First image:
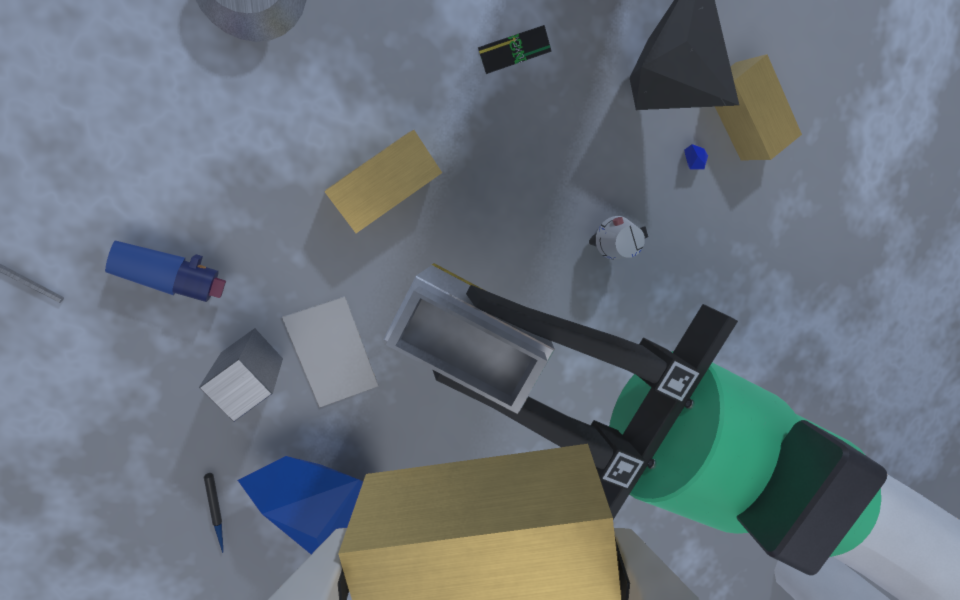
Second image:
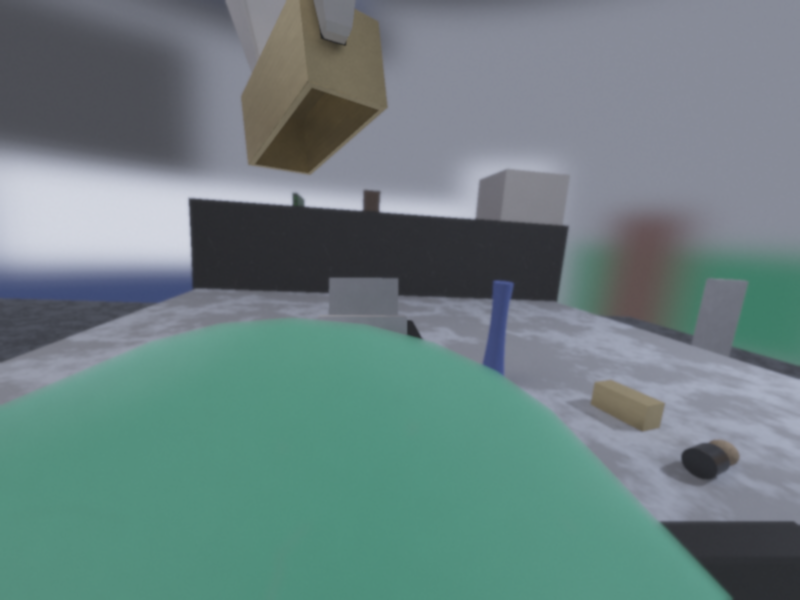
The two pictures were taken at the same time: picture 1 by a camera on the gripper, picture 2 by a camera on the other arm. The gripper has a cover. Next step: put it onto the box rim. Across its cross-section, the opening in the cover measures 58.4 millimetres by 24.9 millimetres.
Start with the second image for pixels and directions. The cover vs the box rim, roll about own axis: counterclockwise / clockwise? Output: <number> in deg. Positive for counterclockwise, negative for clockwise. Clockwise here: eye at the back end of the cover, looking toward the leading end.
37
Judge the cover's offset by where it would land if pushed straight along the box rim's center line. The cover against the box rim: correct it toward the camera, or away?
away
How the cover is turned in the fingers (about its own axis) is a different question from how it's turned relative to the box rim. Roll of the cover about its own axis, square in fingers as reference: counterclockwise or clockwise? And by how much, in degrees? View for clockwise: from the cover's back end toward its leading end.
Counterclockwise, 9°
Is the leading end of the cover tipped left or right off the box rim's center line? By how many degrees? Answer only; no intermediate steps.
Right, 7°
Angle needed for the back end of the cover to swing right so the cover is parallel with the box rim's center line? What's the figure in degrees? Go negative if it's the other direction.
7
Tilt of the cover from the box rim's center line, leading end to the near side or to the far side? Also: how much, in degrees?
Far side, 5°
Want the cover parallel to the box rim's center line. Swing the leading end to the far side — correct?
No
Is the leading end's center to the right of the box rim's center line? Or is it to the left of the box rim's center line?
Left
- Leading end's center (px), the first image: (483, 501)
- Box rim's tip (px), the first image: (466, 353)
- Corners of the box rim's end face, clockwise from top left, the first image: (413, 290), (547, 361), (517, 413), (385, 344)
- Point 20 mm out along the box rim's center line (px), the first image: (462, 367)
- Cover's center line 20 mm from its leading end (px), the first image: (483, 553)
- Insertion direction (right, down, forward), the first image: [0.03, -0.15, 0.99]
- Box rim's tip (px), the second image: (368, 290)
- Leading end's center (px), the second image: (309, 140)
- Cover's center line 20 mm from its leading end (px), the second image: (304, 89)
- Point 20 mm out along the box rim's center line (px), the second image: (369, 244)
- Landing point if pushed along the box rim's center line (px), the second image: (304, 281)
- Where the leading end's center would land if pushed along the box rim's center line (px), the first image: (488, 427)
